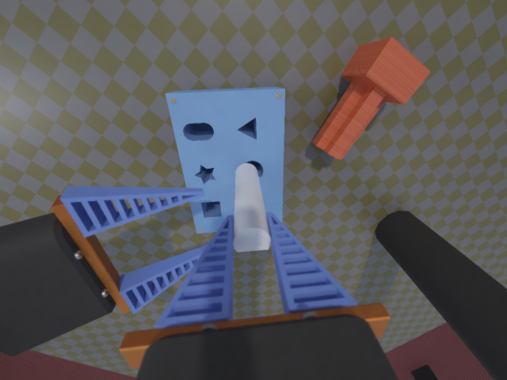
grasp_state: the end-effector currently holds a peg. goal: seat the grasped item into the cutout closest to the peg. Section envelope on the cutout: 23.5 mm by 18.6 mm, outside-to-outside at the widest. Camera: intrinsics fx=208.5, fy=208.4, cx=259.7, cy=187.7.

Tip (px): [246, 173]
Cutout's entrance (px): [252, 171]
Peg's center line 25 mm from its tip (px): [247, 184]
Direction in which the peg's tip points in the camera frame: [-0.09, -0.47, 0.88]
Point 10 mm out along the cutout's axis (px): [252, 175]
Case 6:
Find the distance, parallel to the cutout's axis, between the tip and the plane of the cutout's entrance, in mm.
Unclear from this far: about 0 to 19 mm. A closer look would help.
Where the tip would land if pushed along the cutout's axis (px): [246, 171]
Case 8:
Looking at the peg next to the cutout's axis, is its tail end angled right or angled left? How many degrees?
0°
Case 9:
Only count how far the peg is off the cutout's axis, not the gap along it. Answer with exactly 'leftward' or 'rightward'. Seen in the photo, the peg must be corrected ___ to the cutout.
rightward
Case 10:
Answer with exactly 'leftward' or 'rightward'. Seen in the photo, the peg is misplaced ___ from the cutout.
leftward
